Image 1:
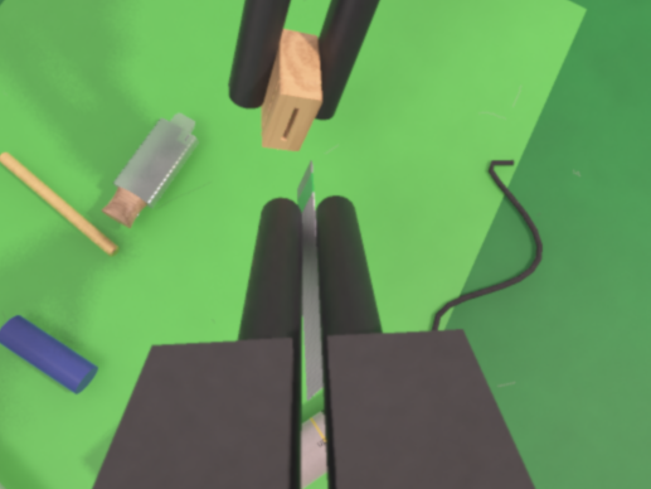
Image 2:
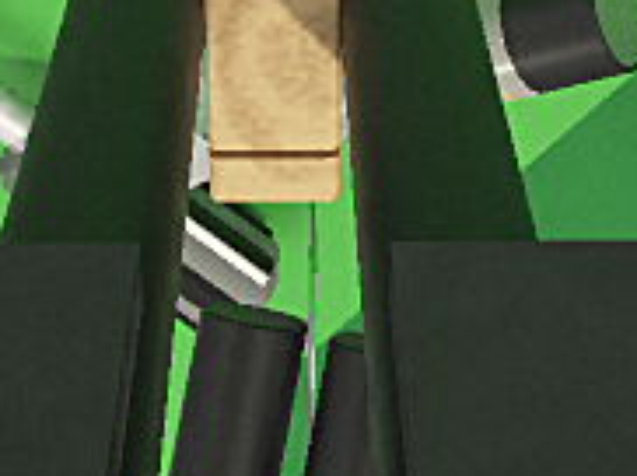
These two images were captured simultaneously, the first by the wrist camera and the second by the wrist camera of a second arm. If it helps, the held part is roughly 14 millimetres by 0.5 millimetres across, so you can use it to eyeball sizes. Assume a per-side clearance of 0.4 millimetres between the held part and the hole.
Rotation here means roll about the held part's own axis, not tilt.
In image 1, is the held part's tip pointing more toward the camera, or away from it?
Away

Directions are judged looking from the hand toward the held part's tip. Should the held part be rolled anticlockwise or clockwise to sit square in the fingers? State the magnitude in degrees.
Anticlockwise, 18°
